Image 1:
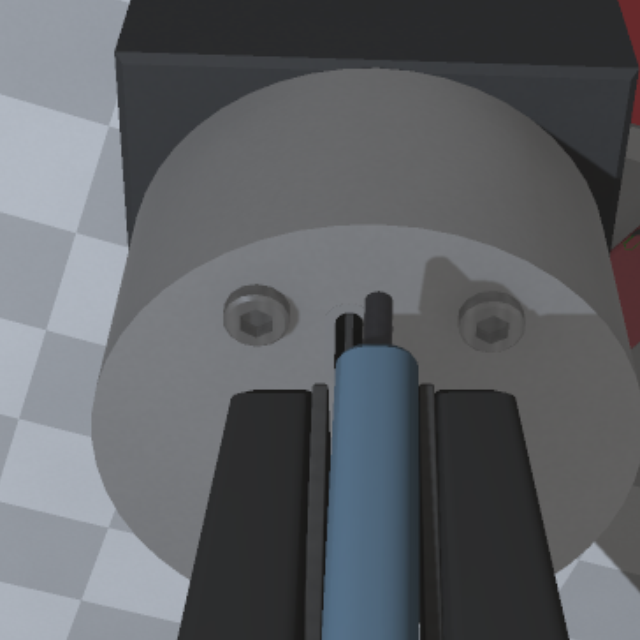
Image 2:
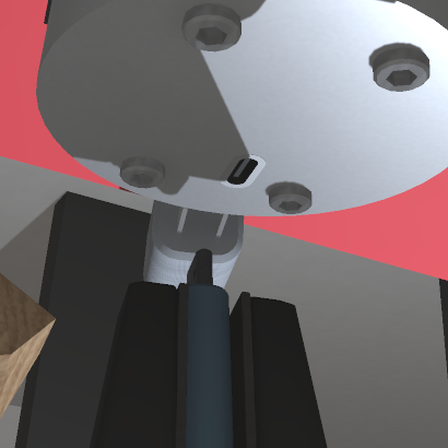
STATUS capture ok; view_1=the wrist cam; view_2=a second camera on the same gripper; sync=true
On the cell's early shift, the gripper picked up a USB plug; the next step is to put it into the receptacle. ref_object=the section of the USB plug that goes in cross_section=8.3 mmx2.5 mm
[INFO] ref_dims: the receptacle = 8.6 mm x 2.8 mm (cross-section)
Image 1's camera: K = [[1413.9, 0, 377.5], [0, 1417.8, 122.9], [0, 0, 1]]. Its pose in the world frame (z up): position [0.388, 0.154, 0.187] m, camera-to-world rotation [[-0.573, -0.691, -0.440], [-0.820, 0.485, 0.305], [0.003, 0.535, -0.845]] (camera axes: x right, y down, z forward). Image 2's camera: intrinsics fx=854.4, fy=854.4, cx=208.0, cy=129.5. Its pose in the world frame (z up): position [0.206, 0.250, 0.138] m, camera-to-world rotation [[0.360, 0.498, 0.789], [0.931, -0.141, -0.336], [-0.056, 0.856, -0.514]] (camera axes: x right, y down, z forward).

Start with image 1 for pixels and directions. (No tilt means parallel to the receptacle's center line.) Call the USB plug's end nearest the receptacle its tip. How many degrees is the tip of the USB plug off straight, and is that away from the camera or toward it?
11°, toward the camera
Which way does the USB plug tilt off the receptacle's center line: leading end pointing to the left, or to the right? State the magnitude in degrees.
right, 1°
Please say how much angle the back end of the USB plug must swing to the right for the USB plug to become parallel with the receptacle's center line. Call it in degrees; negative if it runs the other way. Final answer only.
1
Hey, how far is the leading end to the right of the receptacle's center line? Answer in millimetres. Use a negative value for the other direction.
2.9
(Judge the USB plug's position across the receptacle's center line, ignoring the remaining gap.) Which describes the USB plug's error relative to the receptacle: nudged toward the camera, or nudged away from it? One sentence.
It's nudged toward the camera.
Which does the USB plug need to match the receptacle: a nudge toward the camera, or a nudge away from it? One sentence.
It needs a nudge away from the camera.
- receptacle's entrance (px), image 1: [348, 345]
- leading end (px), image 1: [378, 319]
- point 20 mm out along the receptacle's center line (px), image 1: [345, 494]
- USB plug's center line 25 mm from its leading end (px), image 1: [372, 570]
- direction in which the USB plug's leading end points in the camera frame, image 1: [0.02, -0.68, 0.73]
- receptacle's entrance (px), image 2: [242, 171]
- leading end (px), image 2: [199, 262]
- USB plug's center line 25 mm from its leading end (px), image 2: [200, 421]
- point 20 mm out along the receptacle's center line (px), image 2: [237, 300]
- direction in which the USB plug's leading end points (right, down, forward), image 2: [-0.01, -0.75, 0.66]
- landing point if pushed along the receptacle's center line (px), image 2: [203, 202]
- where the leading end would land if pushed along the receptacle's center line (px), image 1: [378, 250]
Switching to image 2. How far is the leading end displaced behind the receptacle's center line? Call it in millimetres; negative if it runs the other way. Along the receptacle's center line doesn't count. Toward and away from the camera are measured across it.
11.1
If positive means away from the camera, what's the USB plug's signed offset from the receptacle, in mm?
+11.1 mm
